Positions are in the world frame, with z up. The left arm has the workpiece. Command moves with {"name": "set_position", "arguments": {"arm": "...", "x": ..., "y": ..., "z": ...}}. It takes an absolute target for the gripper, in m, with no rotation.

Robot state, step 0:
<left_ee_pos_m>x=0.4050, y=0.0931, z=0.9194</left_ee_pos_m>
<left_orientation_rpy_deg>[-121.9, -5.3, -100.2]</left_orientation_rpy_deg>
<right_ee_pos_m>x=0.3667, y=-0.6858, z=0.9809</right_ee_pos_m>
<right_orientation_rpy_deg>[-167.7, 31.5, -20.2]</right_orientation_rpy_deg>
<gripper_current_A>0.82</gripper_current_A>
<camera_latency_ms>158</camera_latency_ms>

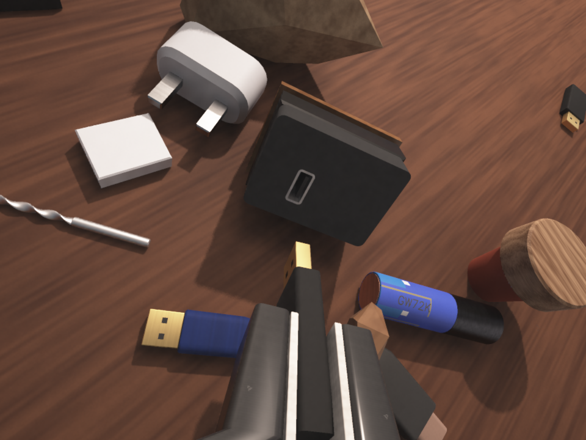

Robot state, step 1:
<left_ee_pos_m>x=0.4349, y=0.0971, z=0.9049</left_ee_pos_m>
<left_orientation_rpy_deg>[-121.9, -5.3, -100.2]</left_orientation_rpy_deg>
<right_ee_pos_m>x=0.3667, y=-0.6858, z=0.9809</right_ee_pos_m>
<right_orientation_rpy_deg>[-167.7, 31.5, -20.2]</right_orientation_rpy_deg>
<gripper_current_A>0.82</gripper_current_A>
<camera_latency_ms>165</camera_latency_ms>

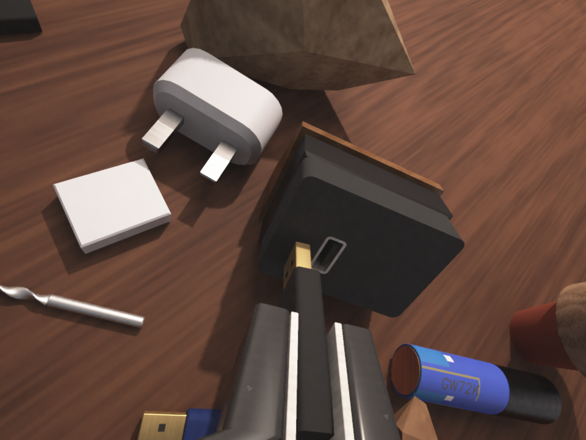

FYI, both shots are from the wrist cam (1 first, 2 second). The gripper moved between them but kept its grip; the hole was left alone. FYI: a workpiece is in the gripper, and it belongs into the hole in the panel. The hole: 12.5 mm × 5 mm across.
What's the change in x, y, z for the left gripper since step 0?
x=0.0299, y=0.0040, z=-0.0145
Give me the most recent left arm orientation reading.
[-121.9, -5.3, -100.2]
